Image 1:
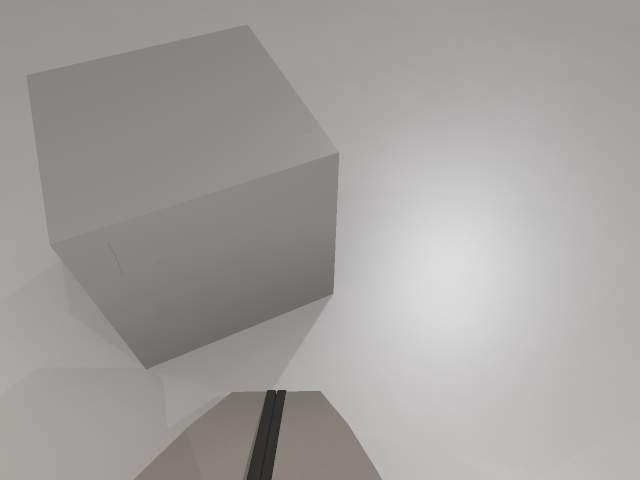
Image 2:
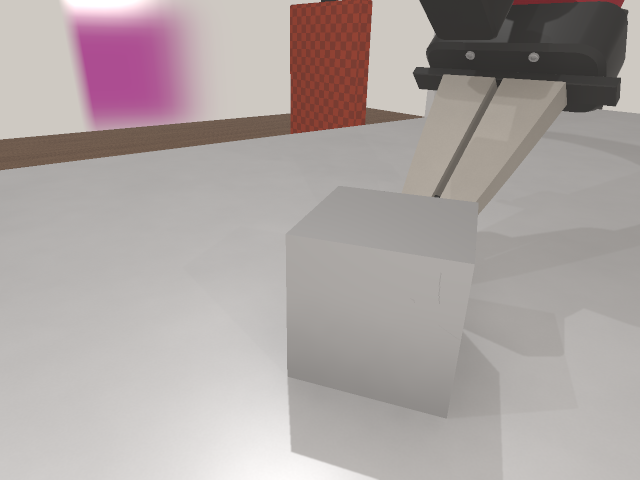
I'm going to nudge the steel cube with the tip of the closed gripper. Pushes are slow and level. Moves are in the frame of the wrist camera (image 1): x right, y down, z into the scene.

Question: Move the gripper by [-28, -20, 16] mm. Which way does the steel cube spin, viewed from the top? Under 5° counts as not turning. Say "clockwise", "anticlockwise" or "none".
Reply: clockwise

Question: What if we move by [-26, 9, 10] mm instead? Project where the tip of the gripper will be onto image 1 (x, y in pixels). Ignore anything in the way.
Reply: [180, 421]

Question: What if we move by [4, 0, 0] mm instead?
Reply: [295, 399]
